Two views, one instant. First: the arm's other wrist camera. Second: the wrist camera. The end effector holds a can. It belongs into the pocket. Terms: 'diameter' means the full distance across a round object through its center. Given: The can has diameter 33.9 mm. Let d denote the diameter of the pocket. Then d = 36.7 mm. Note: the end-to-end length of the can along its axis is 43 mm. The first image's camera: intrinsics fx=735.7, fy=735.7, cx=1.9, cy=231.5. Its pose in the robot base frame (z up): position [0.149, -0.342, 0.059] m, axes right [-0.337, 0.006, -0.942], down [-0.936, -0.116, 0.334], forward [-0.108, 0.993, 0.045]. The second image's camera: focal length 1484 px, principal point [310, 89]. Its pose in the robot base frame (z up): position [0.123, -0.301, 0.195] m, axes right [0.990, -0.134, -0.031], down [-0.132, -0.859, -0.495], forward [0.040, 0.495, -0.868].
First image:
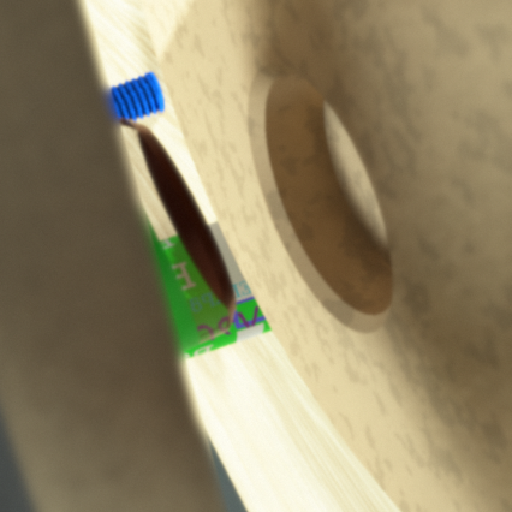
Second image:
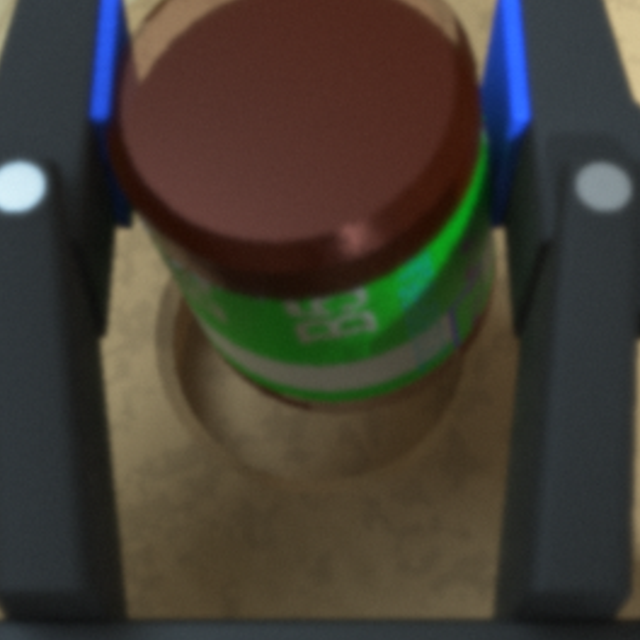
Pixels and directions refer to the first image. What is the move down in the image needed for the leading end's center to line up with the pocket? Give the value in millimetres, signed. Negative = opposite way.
3.5
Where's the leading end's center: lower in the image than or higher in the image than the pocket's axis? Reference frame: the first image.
Higher
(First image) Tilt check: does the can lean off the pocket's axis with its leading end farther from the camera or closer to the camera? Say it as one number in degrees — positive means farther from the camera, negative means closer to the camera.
-2.2
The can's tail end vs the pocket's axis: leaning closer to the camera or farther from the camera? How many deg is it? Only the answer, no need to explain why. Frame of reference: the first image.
2.2 deg farther
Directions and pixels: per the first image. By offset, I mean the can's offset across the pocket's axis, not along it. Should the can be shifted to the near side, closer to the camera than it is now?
No
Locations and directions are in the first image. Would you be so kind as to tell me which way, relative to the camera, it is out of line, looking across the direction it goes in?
Toward the camera
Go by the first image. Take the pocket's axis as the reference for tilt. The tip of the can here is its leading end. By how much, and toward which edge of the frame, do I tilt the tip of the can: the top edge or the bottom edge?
6.2° toward the bottom edge
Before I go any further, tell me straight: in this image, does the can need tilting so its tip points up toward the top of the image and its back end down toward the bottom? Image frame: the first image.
No
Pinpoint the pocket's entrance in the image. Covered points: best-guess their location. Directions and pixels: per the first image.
[309, 199]
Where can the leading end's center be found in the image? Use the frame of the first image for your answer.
[184, 217]
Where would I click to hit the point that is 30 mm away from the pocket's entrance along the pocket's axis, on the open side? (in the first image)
[112, 267]
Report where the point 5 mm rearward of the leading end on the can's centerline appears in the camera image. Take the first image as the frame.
[152, 232]
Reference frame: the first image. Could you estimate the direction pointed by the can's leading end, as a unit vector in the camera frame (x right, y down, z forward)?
[0.90, -0.44, -0.07]
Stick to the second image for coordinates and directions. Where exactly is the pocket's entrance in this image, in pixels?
[318, 329]
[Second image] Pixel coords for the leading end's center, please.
[346, 273]
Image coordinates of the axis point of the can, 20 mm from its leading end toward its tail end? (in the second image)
[322, 198]
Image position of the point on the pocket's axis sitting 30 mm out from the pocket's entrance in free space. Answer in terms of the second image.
[311, 230]
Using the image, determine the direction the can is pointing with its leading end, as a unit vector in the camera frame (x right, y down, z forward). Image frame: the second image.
[0.15, 0.49, 0.86]
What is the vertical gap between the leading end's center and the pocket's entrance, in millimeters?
18.0
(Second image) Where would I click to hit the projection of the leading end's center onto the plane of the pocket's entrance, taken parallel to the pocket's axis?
[348, 329]
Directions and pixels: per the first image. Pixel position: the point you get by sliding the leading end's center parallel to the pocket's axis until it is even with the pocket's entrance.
[303, 175]
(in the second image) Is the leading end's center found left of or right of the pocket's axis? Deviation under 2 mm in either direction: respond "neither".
Right
